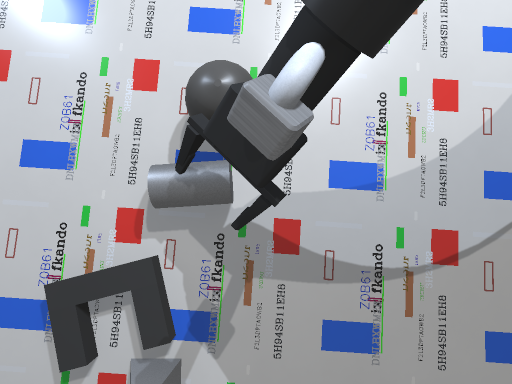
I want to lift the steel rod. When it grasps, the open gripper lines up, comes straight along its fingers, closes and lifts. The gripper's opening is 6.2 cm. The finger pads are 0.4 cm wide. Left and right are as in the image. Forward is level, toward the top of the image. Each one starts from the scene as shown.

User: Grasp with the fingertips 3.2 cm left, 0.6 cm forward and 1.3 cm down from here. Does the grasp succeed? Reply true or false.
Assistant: false

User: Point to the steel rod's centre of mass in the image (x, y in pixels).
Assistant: (193, 184)

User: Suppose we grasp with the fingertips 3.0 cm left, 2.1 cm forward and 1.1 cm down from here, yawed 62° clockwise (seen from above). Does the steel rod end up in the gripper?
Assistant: No

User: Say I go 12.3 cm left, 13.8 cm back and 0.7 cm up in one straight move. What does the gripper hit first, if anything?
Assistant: Nothing
